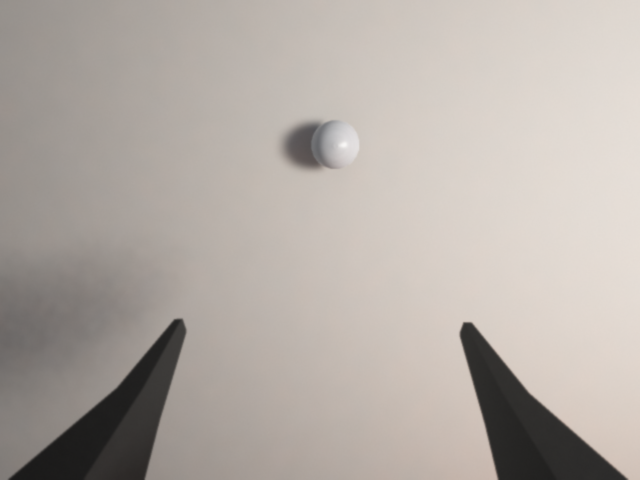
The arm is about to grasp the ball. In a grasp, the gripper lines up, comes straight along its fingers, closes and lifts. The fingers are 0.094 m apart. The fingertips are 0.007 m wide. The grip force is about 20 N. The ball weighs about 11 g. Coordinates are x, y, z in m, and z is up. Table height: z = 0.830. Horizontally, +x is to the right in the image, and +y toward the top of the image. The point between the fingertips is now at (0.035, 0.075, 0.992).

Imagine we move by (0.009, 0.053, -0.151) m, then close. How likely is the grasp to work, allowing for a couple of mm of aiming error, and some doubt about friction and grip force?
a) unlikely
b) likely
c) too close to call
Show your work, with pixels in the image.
Open fingertips: (269, 147) and (403, 148)
Their height above the table: 0.012 m
Way in: clear.
The fingers overlap it by 0.020 m from their tips.
Width at the pads: 0.032 m
Once gripped, the pads press on it head-on.
Weight: about 11 g
Center of mass: (335, 145)
The pads can hold that.
Answer: b

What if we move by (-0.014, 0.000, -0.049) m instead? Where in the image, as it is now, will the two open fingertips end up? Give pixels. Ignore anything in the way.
(193, 270) and (392, 272)

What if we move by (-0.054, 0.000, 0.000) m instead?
(27, 323) and (301, 326)
